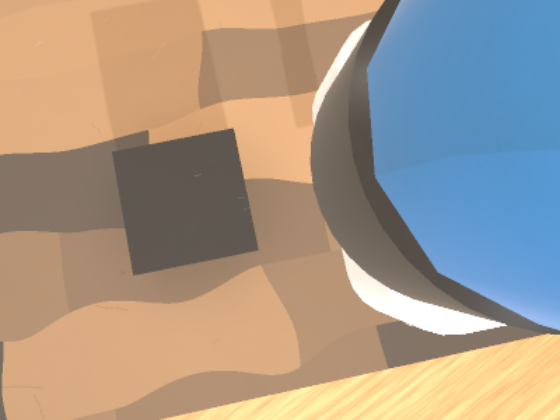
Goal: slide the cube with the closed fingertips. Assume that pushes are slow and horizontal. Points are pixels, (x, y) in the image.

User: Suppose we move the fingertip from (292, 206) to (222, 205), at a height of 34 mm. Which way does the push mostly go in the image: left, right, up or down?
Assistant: left

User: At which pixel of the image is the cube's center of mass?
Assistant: (188, 205)

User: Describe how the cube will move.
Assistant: It slides along with almost no turn.
